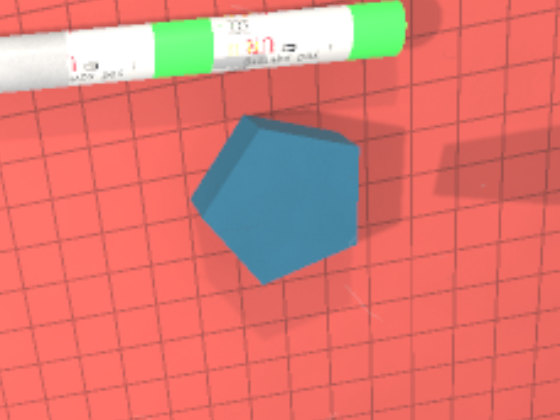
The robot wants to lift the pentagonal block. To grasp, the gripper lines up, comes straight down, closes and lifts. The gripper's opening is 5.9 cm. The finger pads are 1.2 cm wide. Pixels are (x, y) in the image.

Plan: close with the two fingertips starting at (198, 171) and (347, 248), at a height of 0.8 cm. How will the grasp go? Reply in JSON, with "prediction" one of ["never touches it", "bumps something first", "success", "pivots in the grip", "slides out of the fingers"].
{"prediction": "success"}
